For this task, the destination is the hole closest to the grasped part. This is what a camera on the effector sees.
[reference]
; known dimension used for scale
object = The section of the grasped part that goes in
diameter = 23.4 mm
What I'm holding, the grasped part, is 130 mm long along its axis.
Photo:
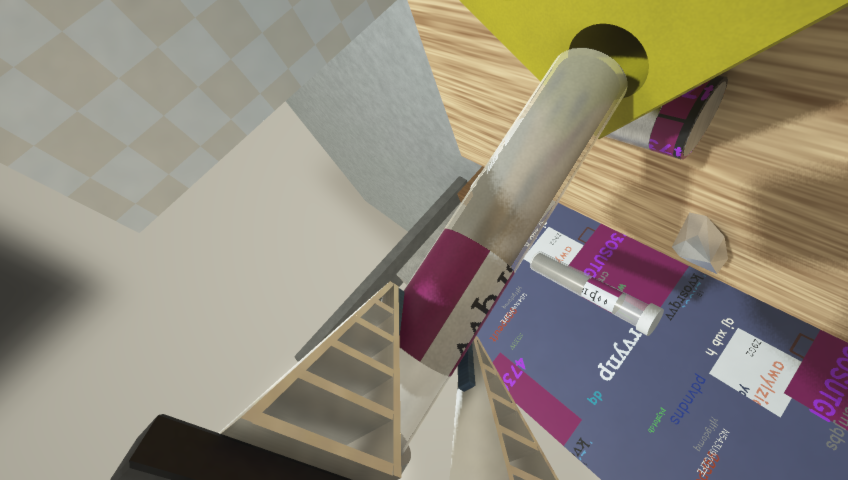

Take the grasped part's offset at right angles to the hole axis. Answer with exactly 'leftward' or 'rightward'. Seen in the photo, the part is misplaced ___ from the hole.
leftward
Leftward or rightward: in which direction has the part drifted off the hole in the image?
Leftward
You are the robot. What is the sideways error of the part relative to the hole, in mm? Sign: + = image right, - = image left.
-1 mm
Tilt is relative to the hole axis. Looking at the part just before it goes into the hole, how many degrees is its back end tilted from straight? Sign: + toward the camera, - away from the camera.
-4.1°
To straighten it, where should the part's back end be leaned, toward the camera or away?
It should be leaned toward the camera.
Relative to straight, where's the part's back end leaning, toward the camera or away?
It's leaning away from the camera.
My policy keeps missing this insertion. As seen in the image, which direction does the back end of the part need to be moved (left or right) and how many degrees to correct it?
Left, 8.1 degrees
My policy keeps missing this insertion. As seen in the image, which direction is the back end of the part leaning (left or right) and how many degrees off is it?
Right, 8.1 degrees
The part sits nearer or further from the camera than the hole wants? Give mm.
Further, 4 mm.
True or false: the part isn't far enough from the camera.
False
